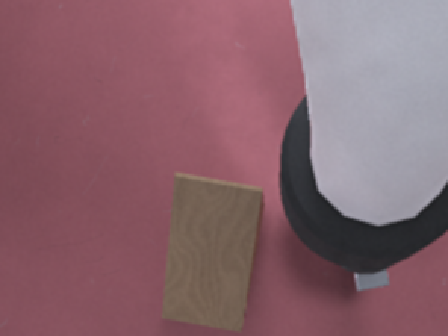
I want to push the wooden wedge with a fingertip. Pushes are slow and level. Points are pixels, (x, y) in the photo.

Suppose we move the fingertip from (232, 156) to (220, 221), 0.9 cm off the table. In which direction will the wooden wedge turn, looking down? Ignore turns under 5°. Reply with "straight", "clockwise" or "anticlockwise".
straight

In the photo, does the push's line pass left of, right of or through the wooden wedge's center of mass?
Through it

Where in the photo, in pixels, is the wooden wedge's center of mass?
(215, 239)

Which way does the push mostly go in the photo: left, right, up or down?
down
